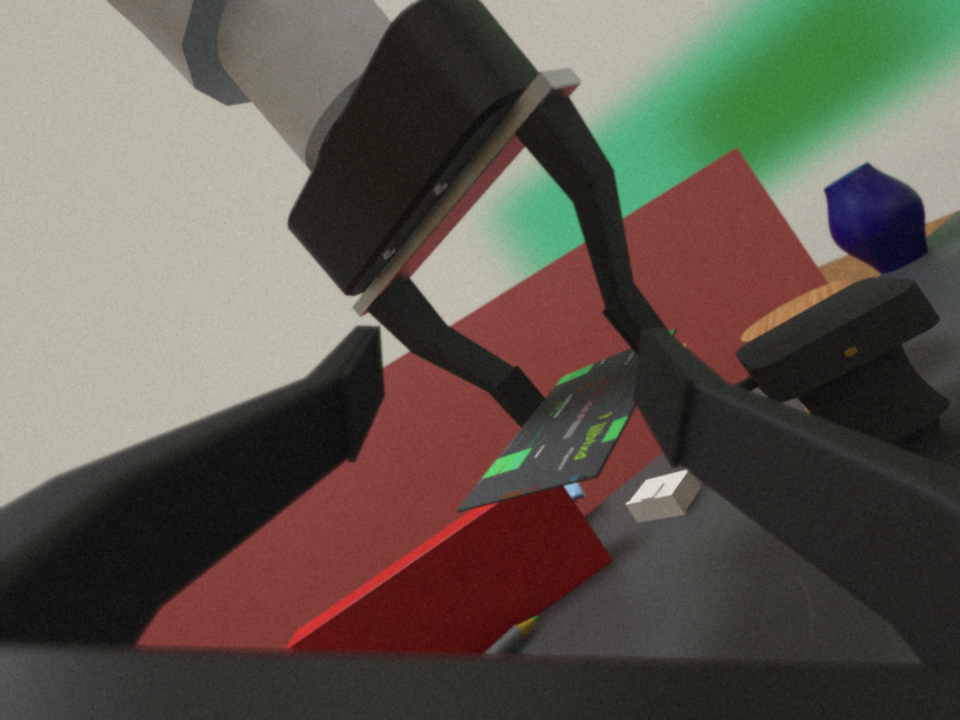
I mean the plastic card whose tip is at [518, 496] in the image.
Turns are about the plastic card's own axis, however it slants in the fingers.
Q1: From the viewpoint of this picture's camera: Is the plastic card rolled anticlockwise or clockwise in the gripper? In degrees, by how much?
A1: clockwise, 8 deg
